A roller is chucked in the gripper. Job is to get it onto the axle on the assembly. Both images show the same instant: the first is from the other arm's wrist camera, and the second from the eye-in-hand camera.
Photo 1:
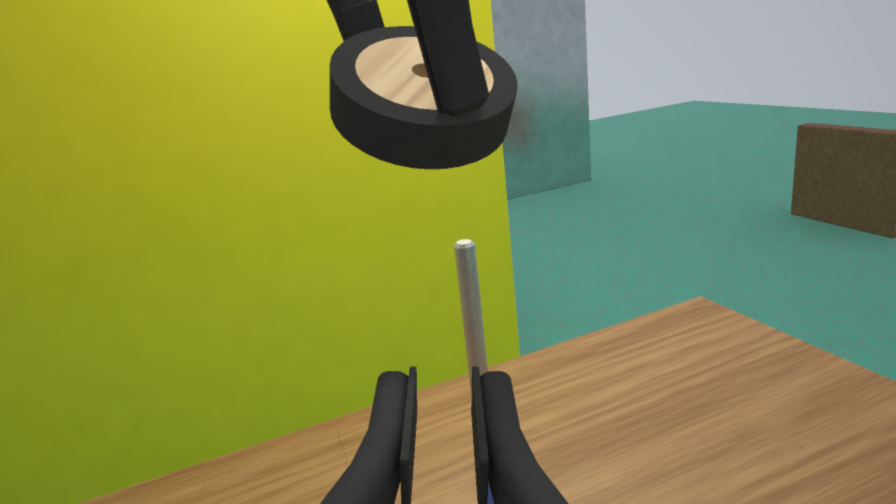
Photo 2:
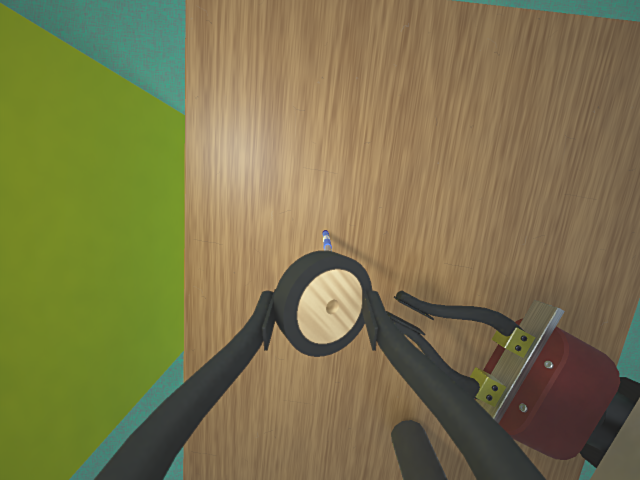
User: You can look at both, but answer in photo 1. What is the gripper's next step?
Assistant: Swing the roller's back end 13° to the left and 27° further from the camera, pivoting on its leading end. Move the roller 7.9 mm to the right and 4.8 mm nearer to the camera. Then push it straight on.
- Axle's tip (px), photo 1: [463, 241]
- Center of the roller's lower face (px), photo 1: [419, 115]
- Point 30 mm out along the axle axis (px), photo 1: [452, 134]
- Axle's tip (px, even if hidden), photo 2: [330, 267]
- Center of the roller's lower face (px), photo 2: [318, 296]
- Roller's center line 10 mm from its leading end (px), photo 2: [328, 304]
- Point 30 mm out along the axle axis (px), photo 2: [333, 283]
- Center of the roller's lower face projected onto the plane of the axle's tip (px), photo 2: [318, 274]
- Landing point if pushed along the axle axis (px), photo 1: [435, 239]

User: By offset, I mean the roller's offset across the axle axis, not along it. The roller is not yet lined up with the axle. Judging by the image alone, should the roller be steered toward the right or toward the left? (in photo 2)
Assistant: Toward the right

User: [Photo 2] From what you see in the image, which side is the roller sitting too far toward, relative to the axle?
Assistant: The left

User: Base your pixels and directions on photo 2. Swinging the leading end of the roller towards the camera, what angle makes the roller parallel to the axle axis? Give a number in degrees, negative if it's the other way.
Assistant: -3

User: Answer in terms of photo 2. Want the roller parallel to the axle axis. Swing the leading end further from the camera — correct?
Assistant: Yes
